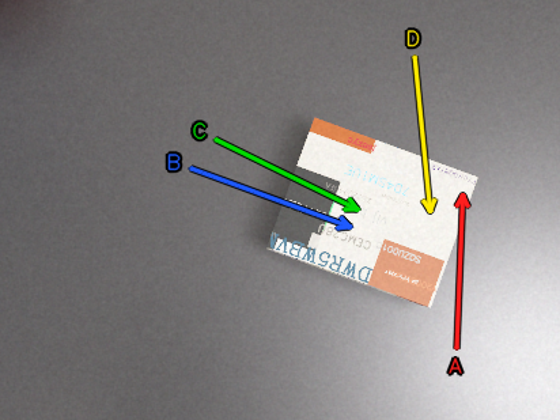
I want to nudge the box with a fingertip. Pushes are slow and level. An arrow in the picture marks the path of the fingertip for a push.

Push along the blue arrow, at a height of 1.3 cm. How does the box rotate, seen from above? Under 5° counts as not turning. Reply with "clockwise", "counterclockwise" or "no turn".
counterclockwise
